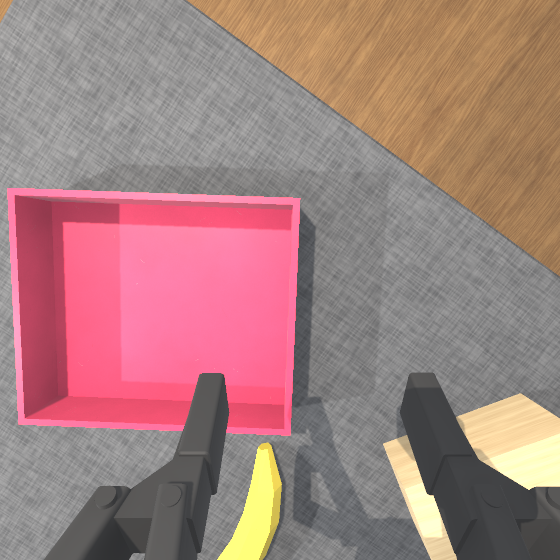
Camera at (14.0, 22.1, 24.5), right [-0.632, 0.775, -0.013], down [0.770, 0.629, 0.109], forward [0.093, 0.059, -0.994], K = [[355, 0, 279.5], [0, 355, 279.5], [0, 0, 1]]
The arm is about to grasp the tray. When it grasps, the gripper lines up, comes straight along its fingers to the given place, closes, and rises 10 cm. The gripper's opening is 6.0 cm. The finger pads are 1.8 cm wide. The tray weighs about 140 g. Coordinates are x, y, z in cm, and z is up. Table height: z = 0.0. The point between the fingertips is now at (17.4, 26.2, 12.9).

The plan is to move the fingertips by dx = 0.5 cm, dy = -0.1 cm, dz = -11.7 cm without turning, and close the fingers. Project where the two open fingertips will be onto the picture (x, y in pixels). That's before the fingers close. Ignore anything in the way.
(250, 323) and (340, 323)

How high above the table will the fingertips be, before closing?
1.1 cm

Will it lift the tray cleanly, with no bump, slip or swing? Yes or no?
Yes
